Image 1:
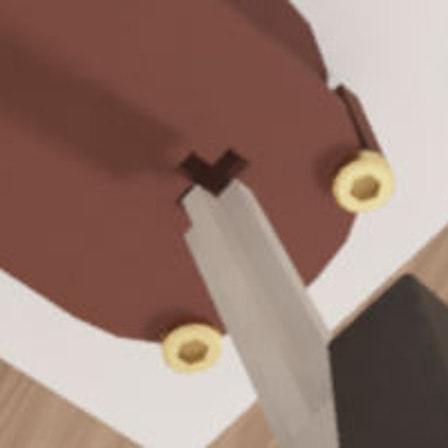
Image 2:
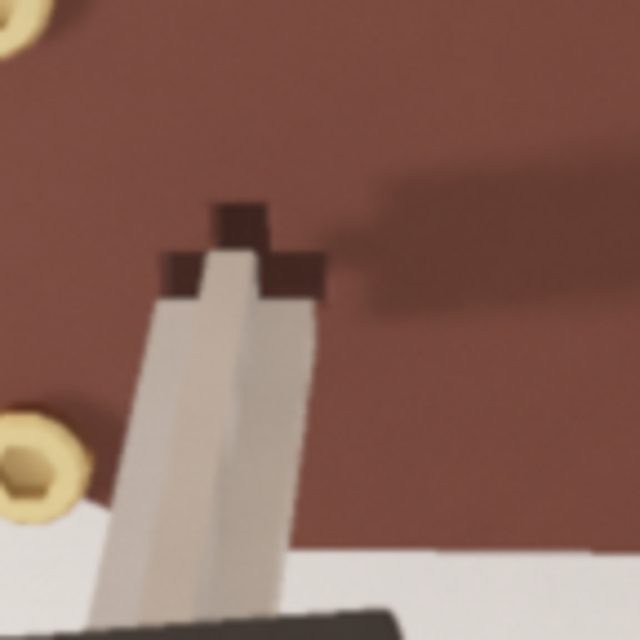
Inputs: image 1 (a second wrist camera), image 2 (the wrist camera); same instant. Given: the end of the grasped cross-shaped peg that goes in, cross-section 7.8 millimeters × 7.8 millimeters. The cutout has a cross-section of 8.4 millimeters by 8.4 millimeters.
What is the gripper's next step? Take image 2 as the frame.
Tilt the grasped cross-shaped peg's tail end 8° closer to the camera, pivoting on its tip. Then push it straight in.
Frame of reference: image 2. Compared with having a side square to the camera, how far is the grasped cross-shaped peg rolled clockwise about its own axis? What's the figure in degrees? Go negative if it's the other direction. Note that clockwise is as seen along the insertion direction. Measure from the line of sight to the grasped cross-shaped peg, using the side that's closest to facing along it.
-12
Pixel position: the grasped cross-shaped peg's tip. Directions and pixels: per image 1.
x=217, y=213
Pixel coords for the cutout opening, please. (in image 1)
x=211, y=183
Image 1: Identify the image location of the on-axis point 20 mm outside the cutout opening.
x=240, y=298
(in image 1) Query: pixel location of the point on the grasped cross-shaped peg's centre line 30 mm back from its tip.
x=300, y=378
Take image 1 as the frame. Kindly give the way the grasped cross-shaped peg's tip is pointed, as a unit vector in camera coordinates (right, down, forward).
[-0.24, -0.34, 0.91]
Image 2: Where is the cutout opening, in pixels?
x=245, y=279
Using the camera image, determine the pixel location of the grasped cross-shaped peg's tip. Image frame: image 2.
x=236, y=318
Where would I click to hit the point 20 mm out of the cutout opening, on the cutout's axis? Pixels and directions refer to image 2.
x=205, y=450
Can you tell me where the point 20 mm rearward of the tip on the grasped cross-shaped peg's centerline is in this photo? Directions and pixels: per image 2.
x=195, y=553
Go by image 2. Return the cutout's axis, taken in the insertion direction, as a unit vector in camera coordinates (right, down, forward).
[0.20, -0.32, 0.92]
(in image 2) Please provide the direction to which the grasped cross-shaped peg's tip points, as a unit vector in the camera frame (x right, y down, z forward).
[0.19, -0.45, 0.87]
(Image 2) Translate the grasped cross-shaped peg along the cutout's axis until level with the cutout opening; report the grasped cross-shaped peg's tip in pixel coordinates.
x=246, y=275
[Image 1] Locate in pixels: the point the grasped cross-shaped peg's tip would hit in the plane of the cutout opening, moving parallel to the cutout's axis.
x=210, y=184
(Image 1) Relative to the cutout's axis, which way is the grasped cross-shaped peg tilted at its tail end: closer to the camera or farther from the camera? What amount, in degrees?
closer, 4°
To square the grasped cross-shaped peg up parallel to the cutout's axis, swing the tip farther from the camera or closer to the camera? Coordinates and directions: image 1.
closer
